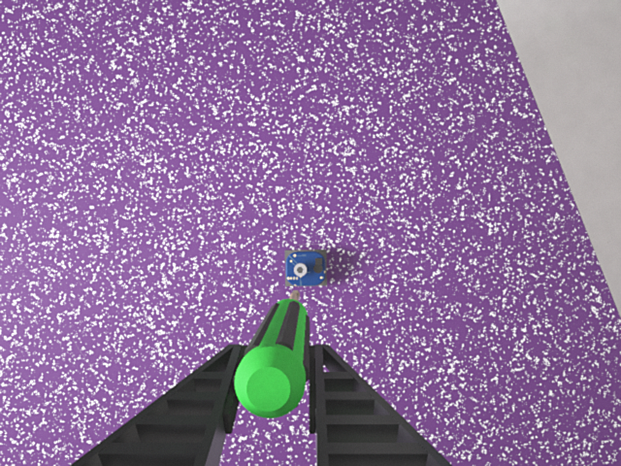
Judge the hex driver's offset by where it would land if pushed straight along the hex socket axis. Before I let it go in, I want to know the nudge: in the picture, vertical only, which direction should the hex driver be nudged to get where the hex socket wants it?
Up
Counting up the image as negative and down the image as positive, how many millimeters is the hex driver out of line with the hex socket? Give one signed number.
+7 mm
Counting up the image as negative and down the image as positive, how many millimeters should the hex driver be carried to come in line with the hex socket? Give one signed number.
-7 mm
